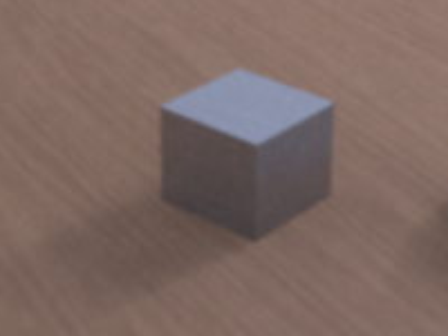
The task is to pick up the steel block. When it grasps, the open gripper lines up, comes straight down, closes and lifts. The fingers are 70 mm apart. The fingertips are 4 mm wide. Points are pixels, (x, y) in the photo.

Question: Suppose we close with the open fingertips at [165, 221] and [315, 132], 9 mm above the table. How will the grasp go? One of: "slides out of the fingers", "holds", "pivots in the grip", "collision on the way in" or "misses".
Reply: holds
